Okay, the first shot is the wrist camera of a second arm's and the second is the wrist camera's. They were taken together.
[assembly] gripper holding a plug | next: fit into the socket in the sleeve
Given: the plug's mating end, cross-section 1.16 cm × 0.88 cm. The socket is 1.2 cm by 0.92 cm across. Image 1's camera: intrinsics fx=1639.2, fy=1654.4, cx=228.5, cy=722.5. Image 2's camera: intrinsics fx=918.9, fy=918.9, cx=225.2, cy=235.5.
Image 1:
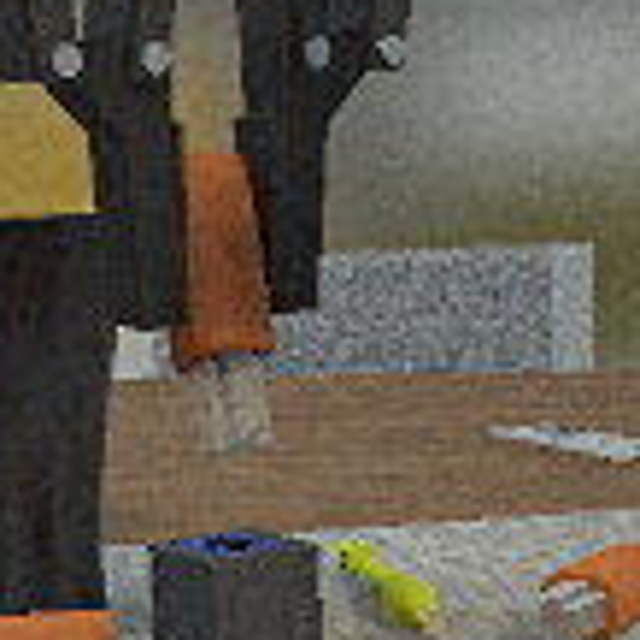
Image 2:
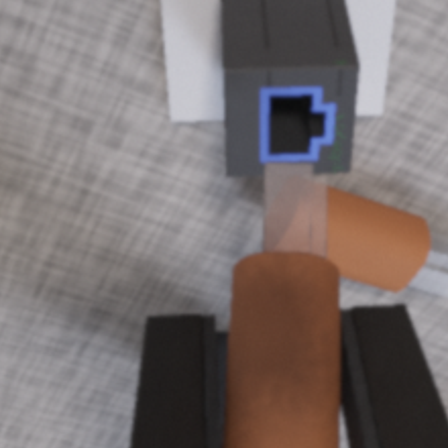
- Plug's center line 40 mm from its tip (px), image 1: (201, 214)
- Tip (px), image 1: (238, 452)
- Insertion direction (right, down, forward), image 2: [-0.02, -0.70, 0.72]
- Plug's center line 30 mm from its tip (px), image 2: (282, 380)
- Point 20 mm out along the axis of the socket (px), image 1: (226, 423)
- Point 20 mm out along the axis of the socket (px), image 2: (300, 210)

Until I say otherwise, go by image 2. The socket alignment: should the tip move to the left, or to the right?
Right

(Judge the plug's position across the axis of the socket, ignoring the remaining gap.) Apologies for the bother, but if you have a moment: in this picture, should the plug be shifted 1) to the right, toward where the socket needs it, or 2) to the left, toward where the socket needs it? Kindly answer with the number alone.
1

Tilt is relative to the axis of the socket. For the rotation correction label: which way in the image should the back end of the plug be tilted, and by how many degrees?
Right, 7°

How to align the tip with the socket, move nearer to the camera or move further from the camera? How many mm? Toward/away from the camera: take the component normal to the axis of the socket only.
Further, 1 mm
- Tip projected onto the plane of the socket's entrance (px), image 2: (281, 120)
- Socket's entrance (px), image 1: (232, 543)
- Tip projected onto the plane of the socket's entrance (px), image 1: (242, 543)
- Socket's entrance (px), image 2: (290, 125)

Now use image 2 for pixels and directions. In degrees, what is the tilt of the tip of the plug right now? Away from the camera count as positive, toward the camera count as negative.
-19°
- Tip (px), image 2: (288, 182)
